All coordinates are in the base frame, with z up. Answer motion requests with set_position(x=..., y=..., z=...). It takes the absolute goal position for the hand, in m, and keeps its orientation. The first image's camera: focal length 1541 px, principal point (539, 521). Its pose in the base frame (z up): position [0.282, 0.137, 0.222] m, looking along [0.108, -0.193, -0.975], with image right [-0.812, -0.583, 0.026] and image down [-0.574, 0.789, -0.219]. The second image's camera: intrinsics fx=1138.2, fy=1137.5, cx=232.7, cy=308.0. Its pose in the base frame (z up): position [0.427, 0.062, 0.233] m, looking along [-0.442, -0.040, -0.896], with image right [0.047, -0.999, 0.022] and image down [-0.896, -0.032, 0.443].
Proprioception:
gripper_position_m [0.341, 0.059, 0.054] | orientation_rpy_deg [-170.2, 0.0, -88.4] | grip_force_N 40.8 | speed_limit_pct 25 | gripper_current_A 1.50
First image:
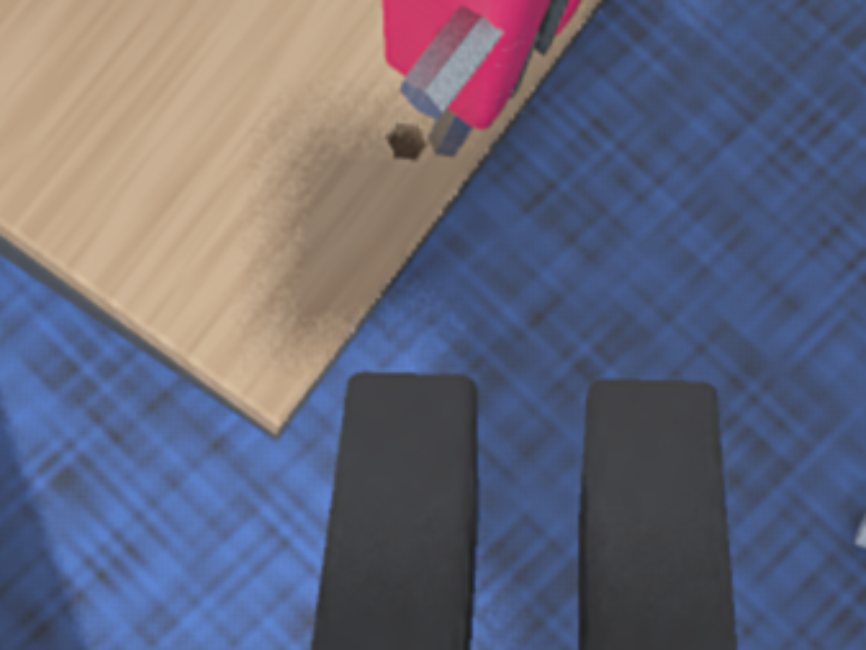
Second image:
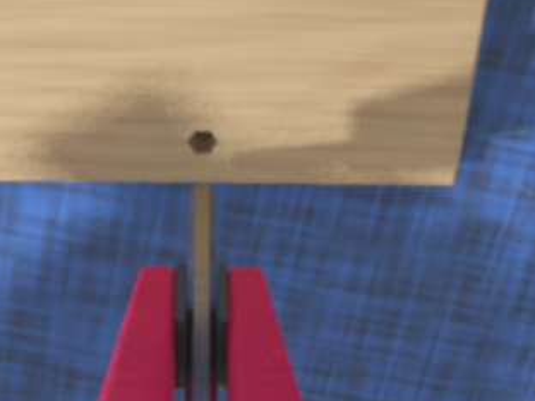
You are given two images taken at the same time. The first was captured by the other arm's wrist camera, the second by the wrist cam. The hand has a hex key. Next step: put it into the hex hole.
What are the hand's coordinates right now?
[0.341, 0.059, 0.054]

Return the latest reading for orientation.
[-170.2, 0.0, -88.4]

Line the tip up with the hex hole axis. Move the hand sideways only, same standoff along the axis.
set_position(x=0.346, y=0.059, z=0.055)

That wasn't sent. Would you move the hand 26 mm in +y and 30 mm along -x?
set_position(x=0.311, y=0.085, z=0.054)
